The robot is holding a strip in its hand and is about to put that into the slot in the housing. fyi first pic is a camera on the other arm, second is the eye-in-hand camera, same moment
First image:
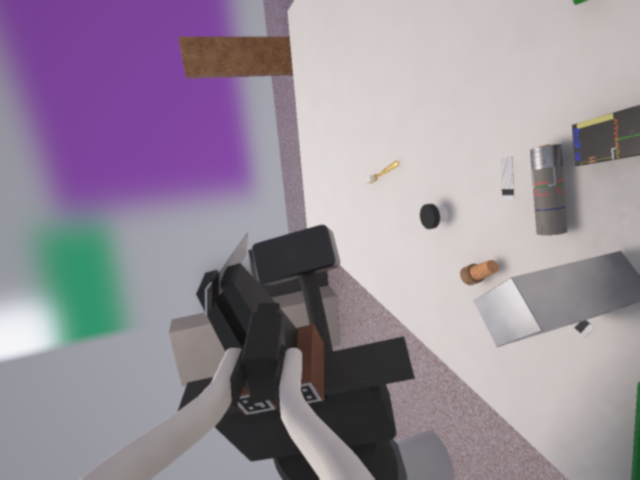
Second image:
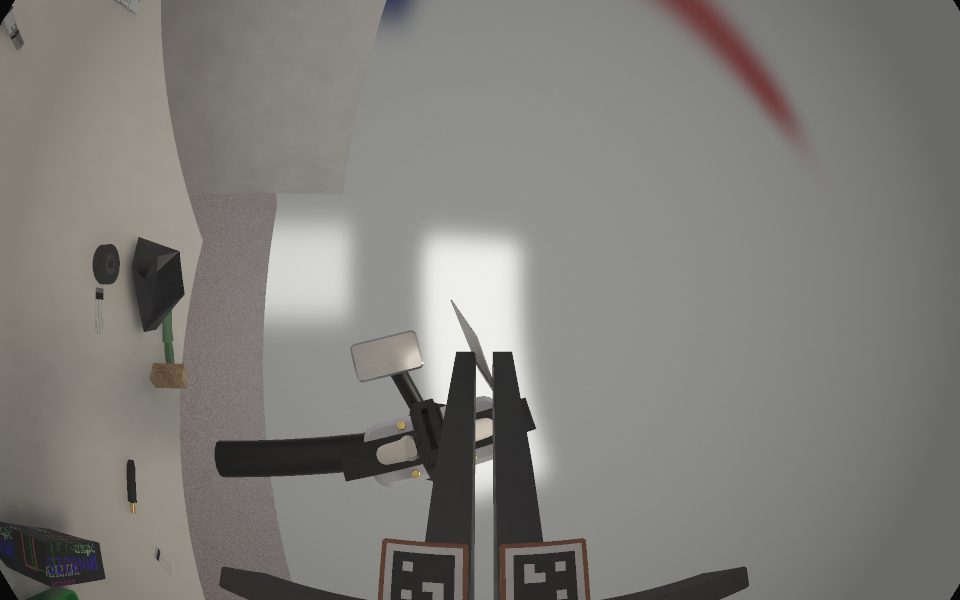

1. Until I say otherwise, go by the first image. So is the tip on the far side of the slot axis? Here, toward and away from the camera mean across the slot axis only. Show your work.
The first image: tip at [205, 303], slot at [271, 322]
The second image: tip at [489, 384], slot at [429, 428]
Let g be the gap along the axis, d the offset away from the first image's camera, and s the offset to the right in the first image
s ≈ -24.7 mm
In the first image it looks 3.9 mm out along the axis: 0.76 g - 0.65 d - 0.08 s = 3.9
In the second image it looks 7.3 mm out along the axis: 0.41 g - 0.88 d - 0.23 s = 7.3
Solving: g = 1.6 mm, d = -1.1 mm
Answer: No
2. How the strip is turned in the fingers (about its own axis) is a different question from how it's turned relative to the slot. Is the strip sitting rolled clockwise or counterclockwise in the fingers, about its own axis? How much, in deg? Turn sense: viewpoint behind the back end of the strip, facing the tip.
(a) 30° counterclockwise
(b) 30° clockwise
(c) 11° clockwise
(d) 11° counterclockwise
a
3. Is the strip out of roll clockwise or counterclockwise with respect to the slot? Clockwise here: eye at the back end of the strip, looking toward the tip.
Counterclockwise
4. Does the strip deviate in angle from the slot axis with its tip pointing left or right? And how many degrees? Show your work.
Tip at [205, 303]
30 mm back along its center line: [238, 256]
If it were straight, that would be at [224, 252]
The difference has a component of 14.1 px right
At about 2.35 px/mm, that's 14.1 / 2.35 = 6.0 mm
Its back end leans asin(6.0 / 30) = 12° that way, so its tip points left
Answer: 12° left
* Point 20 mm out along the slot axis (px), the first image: [276, 285]
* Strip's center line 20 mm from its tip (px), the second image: [478, 356]
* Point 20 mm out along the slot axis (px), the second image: [419, 399]
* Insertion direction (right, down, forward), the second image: [0.00, 0.70, 0.71]
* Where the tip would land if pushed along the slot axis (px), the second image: [489, 387]
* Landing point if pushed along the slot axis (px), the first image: [204, 306]
